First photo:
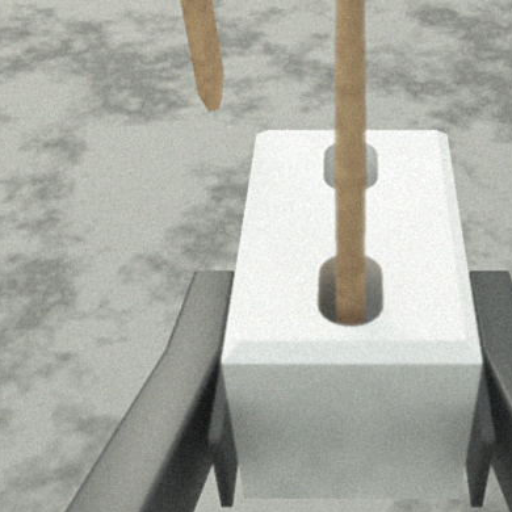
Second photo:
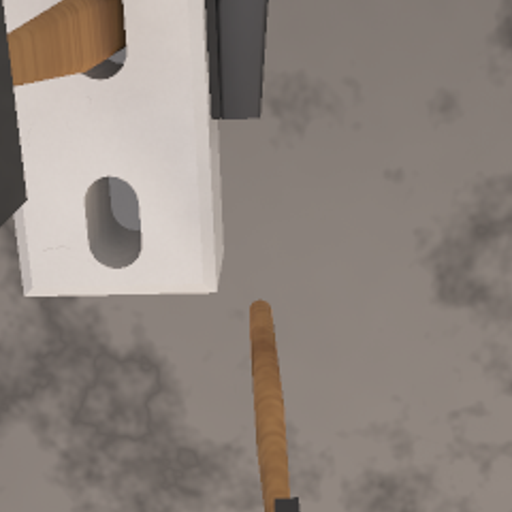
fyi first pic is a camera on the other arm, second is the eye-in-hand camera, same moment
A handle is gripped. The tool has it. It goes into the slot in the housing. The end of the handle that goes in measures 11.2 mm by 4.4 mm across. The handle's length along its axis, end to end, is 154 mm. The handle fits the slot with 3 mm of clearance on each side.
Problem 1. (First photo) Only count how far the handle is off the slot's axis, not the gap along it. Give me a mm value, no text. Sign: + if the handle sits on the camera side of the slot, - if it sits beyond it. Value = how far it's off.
-21.9
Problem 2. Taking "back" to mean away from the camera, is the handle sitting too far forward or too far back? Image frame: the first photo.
too far back
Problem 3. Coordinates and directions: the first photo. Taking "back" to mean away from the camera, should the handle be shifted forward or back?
forward
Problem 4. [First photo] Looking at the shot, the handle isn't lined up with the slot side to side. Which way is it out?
Left
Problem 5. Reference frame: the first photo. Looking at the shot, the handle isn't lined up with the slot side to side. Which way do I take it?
Right
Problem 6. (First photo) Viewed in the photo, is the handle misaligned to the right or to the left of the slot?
Left
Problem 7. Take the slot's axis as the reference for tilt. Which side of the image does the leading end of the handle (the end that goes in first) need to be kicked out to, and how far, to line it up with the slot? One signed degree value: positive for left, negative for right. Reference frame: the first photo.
2°
